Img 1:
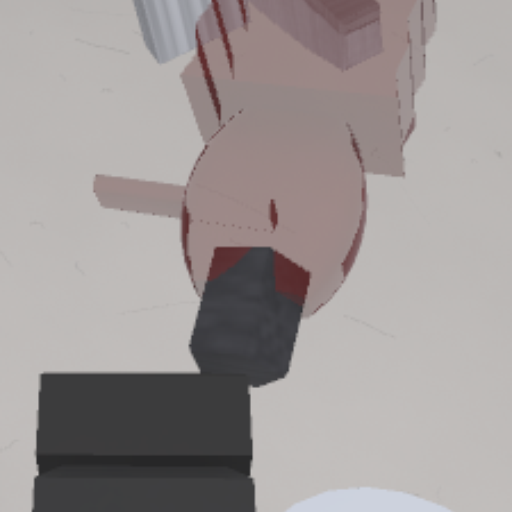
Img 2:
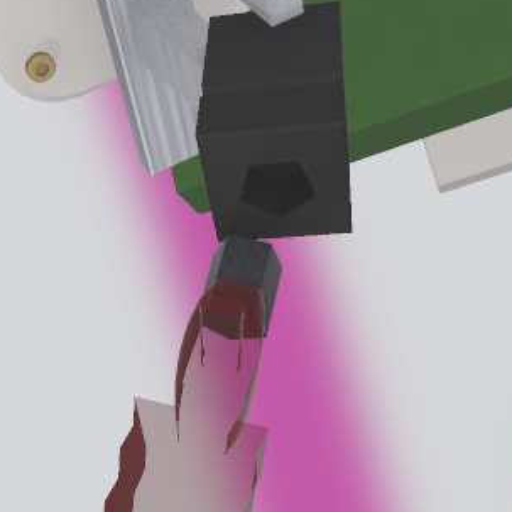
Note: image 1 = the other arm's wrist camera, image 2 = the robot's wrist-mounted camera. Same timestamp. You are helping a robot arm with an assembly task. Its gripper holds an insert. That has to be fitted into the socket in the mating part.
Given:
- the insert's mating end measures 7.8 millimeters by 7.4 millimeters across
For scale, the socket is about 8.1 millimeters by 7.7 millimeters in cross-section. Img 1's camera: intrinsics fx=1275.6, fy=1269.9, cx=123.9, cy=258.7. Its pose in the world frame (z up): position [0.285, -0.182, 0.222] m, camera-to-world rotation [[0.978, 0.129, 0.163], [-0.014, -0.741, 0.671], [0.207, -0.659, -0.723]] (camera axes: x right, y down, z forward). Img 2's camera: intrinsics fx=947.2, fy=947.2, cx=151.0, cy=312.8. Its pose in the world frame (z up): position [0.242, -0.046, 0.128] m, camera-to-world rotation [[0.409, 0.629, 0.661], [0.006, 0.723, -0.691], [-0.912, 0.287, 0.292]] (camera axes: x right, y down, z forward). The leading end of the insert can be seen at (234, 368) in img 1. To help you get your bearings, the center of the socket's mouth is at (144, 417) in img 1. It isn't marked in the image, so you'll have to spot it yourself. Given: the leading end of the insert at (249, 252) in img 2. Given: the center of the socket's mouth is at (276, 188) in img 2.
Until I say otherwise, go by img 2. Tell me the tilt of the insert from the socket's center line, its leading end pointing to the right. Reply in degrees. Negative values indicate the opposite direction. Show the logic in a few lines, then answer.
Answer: Leading end at (249, 252)
20 mm back along its center line: (206, 422)
If it were straight, that would be at (240, 400)
The difference has a component of 34.9 px to the left
At about 10.11 px/mm, that's 34.9 / 10.11 = 3.5 mm
Its back end leans asin(3.5 / 20) = 10° that way, so its leading end points to the right
Final answer: 10
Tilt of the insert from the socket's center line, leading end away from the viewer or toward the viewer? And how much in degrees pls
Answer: toward, 17°
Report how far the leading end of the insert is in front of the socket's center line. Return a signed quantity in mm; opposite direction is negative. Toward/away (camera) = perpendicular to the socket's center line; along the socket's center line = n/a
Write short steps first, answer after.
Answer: Img 2: leading end at (249, 252), socket at (276, 188)
Img 1: leading end at (234, 368), socket at (144, 417)
Let g be the gap along the axis, d the offset away from img 2's camera, and s the offset to the right in img 2
s ≈ -2.6 mm
In img 2 it looks 7.1 mm out along the axis: 0.66 g + 0.75 d + 0.01 s = 7.1
In img 1 it looks 7.0 mm across the axis (right is positive): 0.99 d + 0.15 s = 7.0
Solving: g = 2.3 mm, d = 7.5 mm
Final answer: -7.5
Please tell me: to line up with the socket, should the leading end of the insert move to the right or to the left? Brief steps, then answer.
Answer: Leading end at (249, 252), socket at (276, 188)
Gap along the axis ≈ 2.3 mm
Pushed straight in, it lands at (249, 237)
Its miss has a component of 24.6 px to the left
Scale that way ≈ 9.27 px/mm
Offset = 24.6 / 9.27 = 2.7 mm
Final answer: right
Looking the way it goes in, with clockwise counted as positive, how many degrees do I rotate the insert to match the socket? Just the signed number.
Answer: -11
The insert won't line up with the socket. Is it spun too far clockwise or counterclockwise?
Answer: It's spun 11° too far clockwise.
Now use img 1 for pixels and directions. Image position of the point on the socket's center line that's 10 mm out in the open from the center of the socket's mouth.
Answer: (144, 311)
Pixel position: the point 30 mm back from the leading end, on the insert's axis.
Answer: (315, 46)
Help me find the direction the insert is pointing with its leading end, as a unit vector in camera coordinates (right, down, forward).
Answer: [-0.26, 0.89, -0.37]
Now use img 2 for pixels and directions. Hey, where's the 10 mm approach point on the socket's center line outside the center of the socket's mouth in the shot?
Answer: (274, 256)
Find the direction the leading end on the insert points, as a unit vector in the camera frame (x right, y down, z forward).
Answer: [0.26, -0.89, 0.38]
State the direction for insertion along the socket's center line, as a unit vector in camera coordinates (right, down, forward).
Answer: [0.11, -0.75, 0.65]
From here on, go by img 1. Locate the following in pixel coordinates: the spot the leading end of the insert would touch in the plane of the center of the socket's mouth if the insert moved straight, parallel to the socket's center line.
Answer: (235, 395)
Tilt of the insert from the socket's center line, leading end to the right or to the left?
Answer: left
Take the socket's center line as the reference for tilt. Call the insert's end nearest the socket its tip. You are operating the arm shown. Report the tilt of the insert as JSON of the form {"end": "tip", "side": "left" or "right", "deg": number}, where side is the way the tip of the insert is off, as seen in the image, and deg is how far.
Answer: {"end": "tip", "side": "left", "deg": 15}
